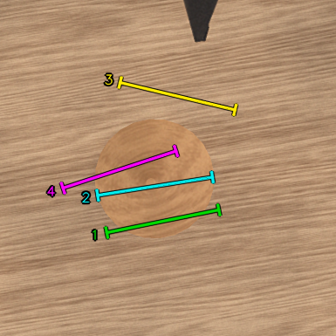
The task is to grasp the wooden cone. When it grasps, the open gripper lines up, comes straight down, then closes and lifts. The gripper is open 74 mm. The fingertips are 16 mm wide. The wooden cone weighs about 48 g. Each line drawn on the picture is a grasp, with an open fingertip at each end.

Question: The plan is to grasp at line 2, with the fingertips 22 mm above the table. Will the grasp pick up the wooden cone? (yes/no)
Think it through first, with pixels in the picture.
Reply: Open fingertips: [97, 195] and [212, 177]
Way in: clear.
The fingers overlap it by 21 mm from their tips.
They meet a corner or a slope.
That's too steep for friction to hold.
Answer: no
